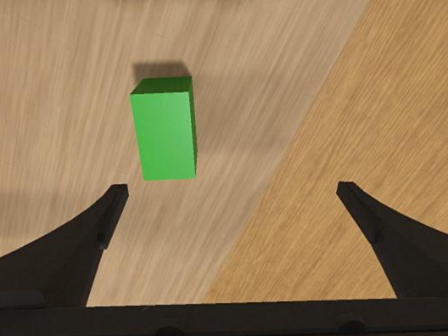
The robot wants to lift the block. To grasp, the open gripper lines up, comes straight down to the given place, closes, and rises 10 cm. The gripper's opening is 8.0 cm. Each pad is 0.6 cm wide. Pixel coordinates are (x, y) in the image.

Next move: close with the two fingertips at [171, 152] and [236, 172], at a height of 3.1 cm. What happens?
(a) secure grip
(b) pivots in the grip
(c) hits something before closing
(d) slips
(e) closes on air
c
